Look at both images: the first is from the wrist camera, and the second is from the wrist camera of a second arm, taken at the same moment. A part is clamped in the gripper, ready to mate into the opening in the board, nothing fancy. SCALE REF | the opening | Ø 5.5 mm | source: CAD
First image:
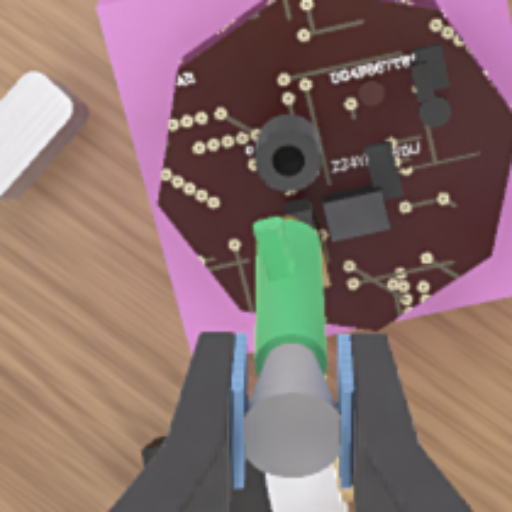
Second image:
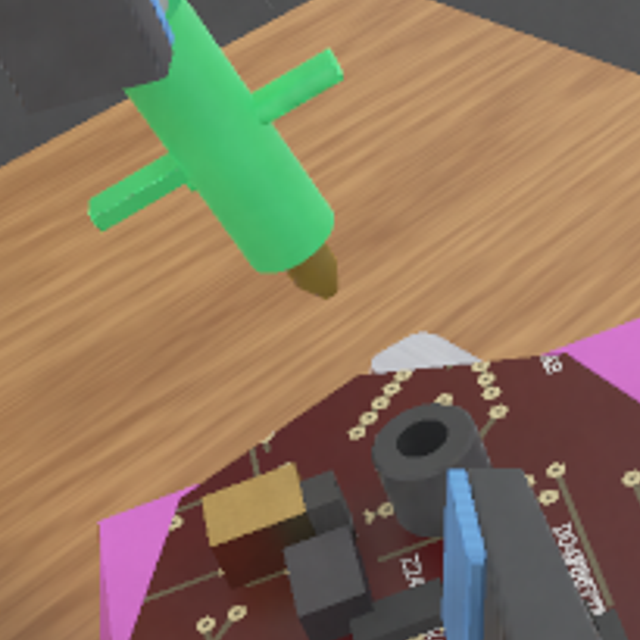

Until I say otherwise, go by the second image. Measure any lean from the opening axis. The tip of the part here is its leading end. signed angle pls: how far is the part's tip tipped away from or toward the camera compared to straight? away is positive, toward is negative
-2.2°

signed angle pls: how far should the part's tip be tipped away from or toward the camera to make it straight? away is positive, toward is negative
+2.2°

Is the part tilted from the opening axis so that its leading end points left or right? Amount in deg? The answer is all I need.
Right, 10.6 deg

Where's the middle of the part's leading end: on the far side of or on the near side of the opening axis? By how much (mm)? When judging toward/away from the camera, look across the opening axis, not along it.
Far side, 1 mm

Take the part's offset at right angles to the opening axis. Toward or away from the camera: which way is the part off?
Away from the camera
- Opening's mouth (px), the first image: [288, 160]
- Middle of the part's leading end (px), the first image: [288, 221]
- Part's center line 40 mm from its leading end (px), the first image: [291, 385]
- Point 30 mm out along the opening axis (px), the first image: [287, 224]
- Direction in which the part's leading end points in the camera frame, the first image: [-0.02, -0.42, 0.91]
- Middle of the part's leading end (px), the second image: [330, 291]
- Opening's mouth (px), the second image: [422, 438]
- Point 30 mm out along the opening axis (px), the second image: [327, 210]
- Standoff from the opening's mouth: 21 mm
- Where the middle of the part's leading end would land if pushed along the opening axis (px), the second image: [394, 444]
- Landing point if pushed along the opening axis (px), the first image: [288, 177]

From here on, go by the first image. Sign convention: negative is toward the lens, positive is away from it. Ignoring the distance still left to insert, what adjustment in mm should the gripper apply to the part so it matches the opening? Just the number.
-3

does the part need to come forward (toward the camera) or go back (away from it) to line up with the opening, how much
forward, 3 mm

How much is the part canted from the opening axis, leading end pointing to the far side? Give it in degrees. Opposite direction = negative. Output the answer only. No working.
-10.7

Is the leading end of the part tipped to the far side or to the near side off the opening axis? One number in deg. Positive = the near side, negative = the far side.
10.7
